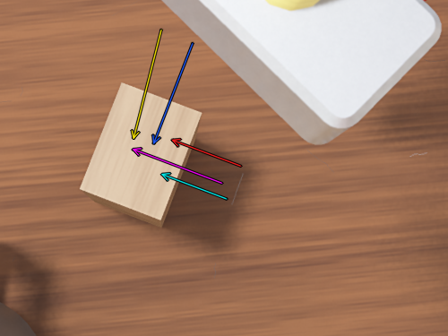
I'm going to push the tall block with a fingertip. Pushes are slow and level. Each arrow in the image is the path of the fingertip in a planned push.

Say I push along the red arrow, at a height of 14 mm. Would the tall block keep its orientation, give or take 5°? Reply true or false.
false
